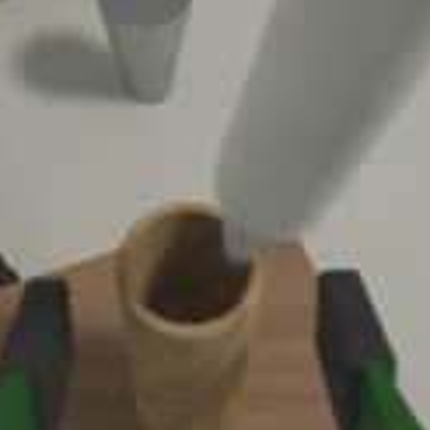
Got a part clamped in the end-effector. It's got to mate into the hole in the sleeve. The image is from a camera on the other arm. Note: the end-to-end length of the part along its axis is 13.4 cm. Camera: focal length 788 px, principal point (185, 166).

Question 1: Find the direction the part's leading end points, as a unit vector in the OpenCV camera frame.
[-0.14, 0.47, 0.87]
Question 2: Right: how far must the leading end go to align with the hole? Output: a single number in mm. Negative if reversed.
-6.5
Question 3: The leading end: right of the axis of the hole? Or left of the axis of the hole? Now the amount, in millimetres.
6.5 mm right
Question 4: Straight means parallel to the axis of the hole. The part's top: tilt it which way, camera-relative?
Away from the camera.
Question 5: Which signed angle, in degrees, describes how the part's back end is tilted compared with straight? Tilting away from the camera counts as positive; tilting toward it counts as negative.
-4°
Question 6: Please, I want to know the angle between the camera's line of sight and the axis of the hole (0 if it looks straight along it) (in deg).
26
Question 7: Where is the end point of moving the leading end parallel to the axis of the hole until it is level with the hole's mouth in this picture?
(229, 287)
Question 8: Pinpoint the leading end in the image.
(231, 262)
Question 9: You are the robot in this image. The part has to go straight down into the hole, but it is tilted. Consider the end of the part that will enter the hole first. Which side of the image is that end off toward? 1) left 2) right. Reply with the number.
1
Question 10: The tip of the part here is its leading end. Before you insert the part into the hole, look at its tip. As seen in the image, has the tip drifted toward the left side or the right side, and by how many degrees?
The left side, 8 degrees
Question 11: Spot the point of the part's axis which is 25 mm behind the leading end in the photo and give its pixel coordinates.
(270, 189)
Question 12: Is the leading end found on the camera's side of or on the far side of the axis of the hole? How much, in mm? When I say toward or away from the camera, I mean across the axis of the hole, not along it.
3.3 mm to the camera's side
